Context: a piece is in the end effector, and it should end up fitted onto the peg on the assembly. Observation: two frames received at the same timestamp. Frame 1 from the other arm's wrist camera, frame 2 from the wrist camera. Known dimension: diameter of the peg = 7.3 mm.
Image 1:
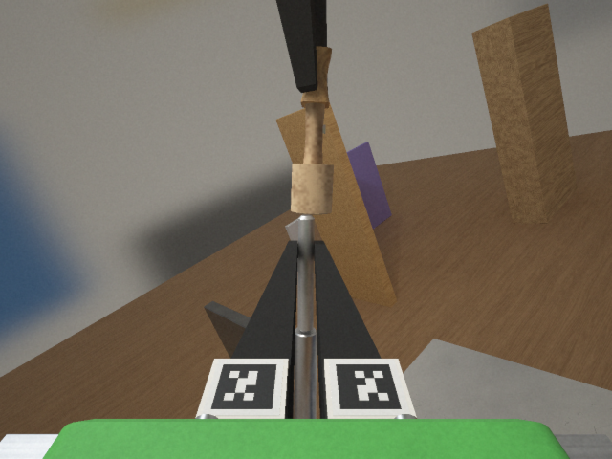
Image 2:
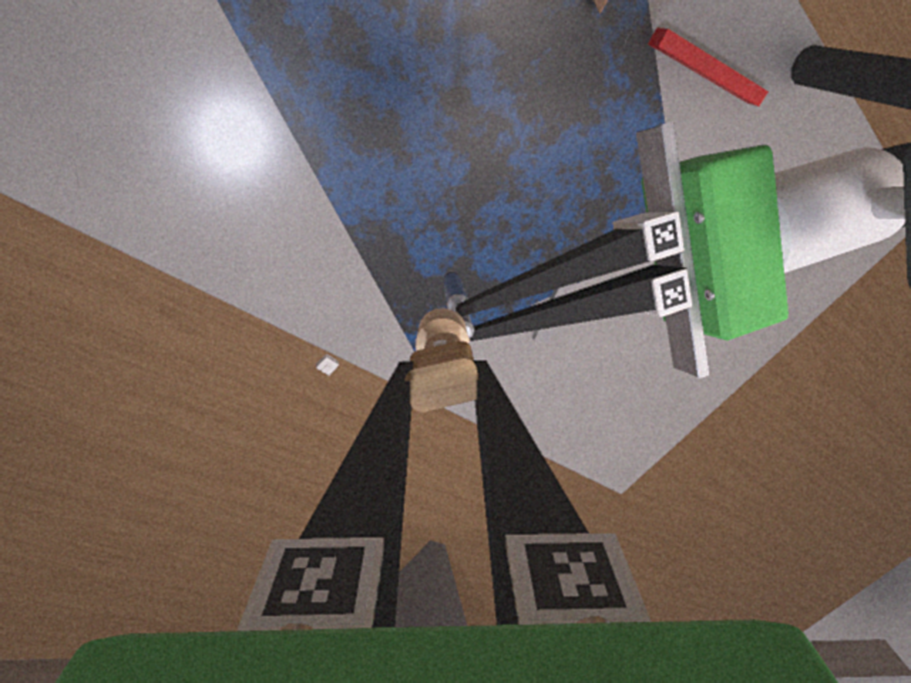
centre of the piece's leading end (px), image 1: (311, 211)

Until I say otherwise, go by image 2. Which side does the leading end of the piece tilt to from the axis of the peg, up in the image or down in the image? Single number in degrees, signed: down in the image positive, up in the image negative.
1
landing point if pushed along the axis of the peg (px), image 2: (442, 331)
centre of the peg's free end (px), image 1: (306, 215)
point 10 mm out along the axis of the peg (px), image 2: (466, 337)
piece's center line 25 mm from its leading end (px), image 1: (313, 157)
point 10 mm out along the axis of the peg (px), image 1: (306, 192)

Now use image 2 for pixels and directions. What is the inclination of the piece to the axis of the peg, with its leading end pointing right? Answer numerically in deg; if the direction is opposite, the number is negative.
1
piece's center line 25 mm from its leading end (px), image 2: (442, 346)
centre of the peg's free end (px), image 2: (464, 331)
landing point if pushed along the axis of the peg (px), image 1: (311, 212)
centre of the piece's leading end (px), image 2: (442, 331)

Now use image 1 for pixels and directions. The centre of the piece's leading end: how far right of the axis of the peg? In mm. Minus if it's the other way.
2

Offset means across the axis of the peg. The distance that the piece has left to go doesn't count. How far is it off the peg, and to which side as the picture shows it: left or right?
2 mm to the right
